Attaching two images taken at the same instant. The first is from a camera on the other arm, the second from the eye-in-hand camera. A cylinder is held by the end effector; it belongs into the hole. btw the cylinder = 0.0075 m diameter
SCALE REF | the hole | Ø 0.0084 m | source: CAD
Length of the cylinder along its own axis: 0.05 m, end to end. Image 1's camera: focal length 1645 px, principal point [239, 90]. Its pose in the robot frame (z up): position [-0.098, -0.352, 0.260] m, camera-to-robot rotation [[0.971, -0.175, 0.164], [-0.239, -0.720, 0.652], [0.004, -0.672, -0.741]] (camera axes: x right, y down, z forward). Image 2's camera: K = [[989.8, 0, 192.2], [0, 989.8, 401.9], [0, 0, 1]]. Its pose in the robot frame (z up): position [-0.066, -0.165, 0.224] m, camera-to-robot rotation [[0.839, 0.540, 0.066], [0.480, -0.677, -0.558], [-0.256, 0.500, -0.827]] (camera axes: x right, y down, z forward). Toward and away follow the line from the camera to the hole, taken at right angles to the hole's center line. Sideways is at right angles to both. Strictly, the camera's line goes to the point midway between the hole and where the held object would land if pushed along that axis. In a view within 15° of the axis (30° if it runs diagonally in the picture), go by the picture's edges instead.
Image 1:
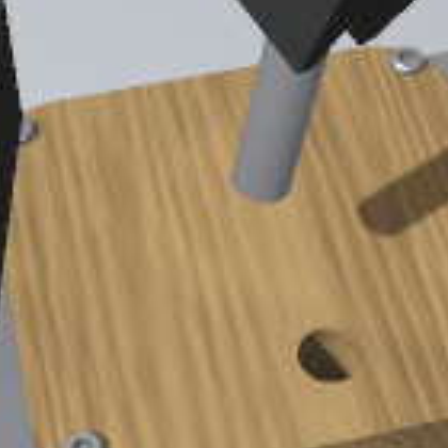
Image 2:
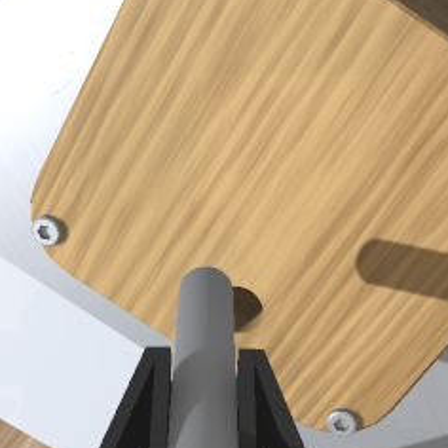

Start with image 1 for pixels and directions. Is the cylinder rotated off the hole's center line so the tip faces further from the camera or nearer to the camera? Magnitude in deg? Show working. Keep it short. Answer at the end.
If it were straight, the cylinder would be seen about 39° from end-on
It's seen about 49° from end-on
Its rear end leans 49 - 39 = 10° further from the camera, so its tip points nearer to the camera
=> 10 deg nearer
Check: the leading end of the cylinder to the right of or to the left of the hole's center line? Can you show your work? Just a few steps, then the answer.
Tip at [260, 182], hole at [330, 354]
Gap along the axis ≈ 22.8 mm
Pushed straight in, it lands at [258, 290]
Its miss has a component of 74.9 px to the left
Scale that way ≈ 7.67 px/mm
Offset = 74.9 / 7.67 = 9.8 mm
=> Left
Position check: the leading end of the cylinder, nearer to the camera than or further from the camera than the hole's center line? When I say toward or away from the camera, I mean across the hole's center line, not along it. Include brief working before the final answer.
Image 1: tip at [260, 182], hole at [330, 354]
Image 2: tip at [205, 291], hole at [238, 310]
Let g be the gap along the axis, d the offset away from image 1's camera, and s the offset to the right in image 1
s ≈ -9.8 mm
In image 1 it looks 20.0 mm out along the axis: 0.55 g + 0.84 d + 0.03 s = 20.0
In image 2 it looks -0.3 mm out along the axis: 0.47 g - 0.8 d + 0.36 s = -0.3
Solving: g = 22.7 mm, d = 9.3 mm
=> Further
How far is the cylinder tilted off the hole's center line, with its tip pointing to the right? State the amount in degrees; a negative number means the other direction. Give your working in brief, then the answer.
Tip at [260, 182]
10 mm back along its center line: [277, 120]
If it were straight, that would be at [261, 128]
The difference has a component of 14.7 px to the right
At about 8.46 px/mm, that's 14.7 / 8.46 = 1.7 mm
Its rear end leans asin(1.7 / 10) = 10° that way, so its tip points to the left
=> -10
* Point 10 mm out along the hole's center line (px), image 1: [333, 310]
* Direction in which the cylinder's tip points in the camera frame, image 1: [-0.19, 0.76, 0.62]
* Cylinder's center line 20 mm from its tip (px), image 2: [204, 363]
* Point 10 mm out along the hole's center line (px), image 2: [223, 337]
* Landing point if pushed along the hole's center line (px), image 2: [241, 231]
